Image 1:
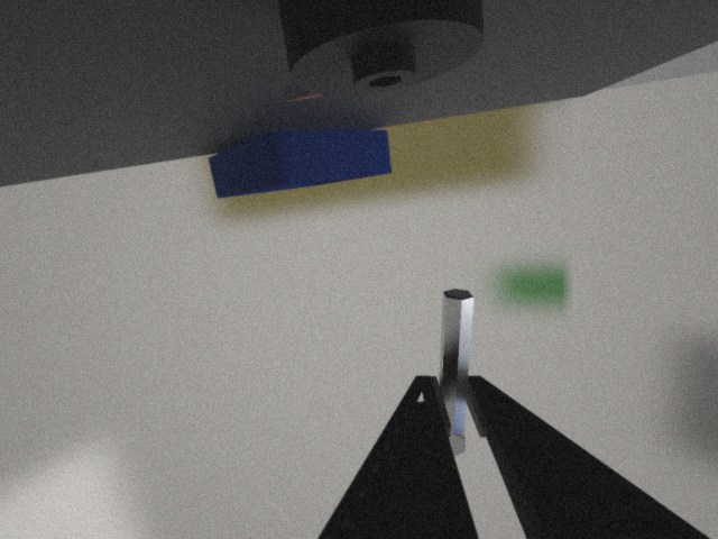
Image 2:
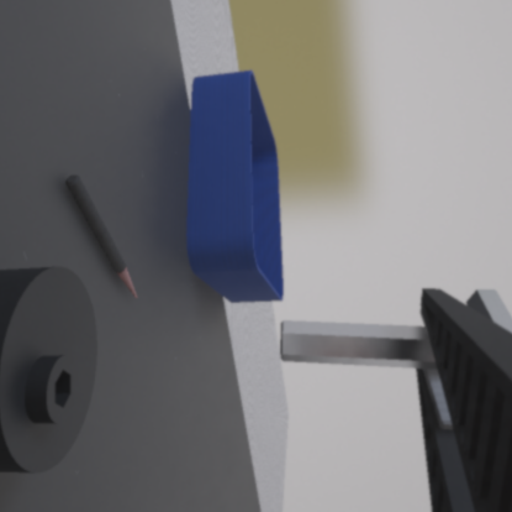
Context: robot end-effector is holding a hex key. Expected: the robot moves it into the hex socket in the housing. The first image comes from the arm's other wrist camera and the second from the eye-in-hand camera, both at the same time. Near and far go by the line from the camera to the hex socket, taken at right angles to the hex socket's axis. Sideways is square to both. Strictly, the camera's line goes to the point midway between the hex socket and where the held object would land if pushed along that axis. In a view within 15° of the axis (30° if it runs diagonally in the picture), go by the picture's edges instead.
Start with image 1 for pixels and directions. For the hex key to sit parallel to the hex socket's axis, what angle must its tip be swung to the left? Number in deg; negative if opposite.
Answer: 7

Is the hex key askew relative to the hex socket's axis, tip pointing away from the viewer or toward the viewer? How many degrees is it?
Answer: toward, 1 degree
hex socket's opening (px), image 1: (385, 81)
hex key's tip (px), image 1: (458, 293)
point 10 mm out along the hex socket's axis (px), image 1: (389, 121)
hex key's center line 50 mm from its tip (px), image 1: (450, 429)
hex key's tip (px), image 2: (280, 340)
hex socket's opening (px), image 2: (63, 388)
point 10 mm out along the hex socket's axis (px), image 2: (97, 388)
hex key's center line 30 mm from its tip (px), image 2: (409, 346)
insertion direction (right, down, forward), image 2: [-0.98, 0.09, 0.19]
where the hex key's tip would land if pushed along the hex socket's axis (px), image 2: (47, 346)
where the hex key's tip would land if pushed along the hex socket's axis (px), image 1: (441, 71)

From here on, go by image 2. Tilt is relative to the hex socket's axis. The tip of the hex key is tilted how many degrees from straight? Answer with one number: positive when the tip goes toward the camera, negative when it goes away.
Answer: +6°
